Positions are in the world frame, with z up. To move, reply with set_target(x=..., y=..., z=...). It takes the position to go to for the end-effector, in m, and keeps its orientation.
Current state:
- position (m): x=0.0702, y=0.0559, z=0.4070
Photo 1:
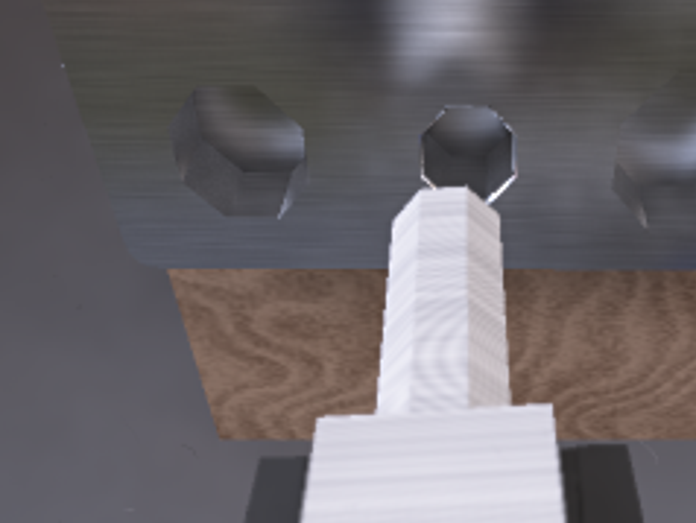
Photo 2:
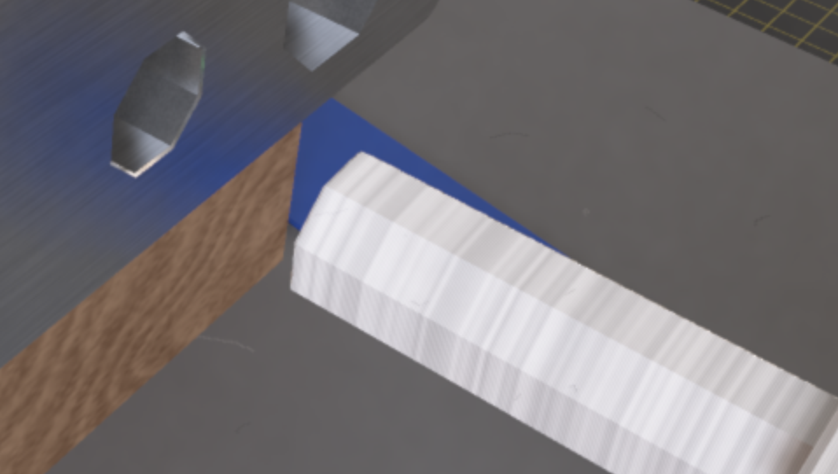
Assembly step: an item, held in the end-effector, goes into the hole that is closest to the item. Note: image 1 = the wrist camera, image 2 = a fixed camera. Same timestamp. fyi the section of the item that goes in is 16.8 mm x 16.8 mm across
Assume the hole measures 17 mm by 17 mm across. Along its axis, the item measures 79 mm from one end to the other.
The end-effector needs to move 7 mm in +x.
set_target(x=0.0772, y=0.0559, z=0.4070)
